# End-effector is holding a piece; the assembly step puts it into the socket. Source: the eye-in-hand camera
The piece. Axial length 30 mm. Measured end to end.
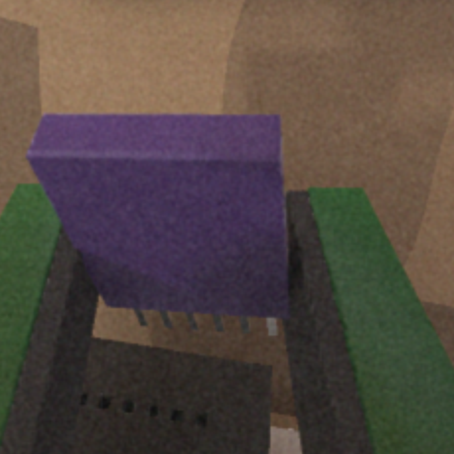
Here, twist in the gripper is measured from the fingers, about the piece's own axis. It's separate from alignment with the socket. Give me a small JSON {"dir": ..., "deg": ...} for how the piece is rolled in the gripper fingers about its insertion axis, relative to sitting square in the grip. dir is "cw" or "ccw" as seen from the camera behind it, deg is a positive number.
{"dir": "cw", "deg": 6}
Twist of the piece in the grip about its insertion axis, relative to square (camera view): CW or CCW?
CW
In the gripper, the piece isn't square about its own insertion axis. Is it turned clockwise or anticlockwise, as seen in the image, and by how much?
clockwise, 6°
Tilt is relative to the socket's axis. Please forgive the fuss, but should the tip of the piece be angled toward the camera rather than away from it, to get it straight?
Yes
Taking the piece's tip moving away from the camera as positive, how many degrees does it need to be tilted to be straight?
-15°
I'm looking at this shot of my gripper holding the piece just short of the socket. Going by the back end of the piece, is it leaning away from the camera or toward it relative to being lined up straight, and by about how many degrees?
Toward the camera, 15°
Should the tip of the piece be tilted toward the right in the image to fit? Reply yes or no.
no
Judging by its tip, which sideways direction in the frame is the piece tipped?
Right
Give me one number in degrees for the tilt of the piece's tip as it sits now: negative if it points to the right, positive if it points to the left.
-9°
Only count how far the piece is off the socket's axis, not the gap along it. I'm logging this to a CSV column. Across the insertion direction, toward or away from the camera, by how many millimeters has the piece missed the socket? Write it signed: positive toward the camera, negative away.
-1.4
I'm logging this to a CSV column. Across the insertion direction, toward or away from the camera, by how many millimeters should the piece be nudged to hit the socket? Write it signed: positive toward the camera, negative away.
1.4
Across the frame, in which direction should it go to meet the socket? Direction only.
left
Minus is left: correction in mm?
-6.7 mm
